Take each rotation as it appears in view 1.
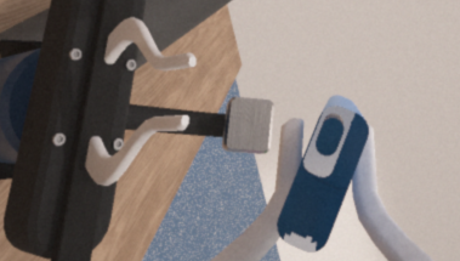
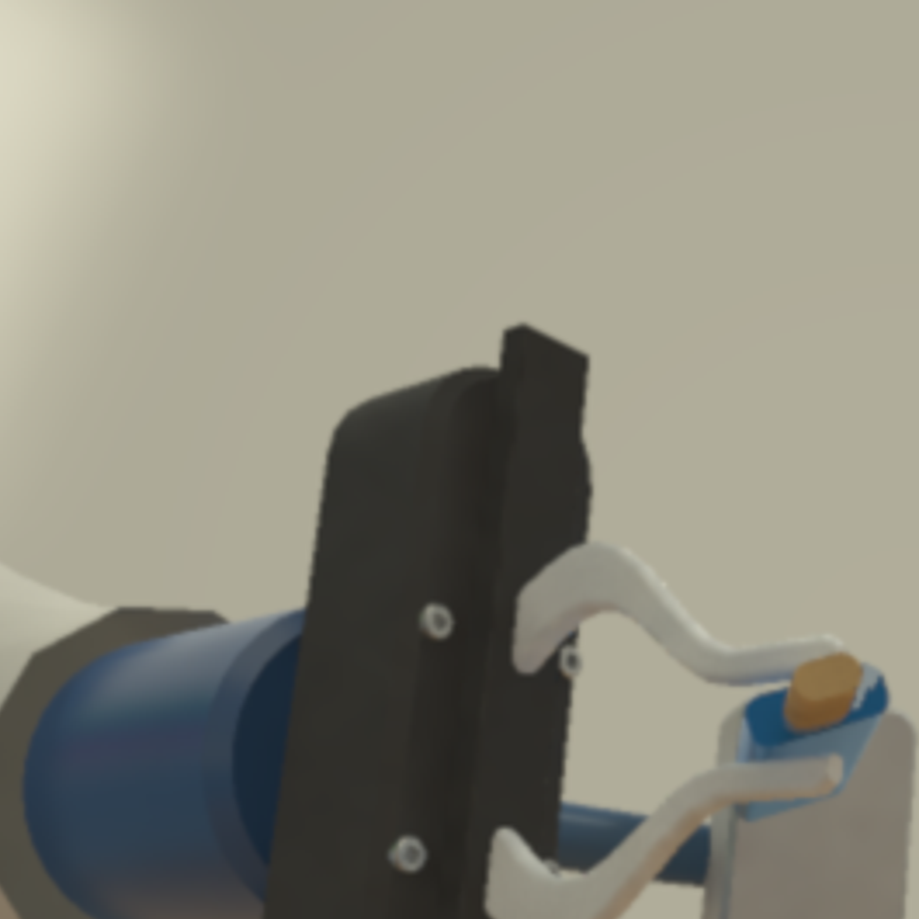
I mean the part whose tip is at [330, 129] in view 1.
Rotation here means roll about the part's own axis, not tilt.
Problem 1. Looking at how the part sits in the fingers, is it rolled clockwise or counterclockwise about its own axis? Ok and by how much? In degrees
21.6° clockwise

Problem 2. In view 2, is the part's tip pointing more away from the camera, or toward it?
Toward

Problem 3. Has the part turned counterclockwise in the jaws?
No
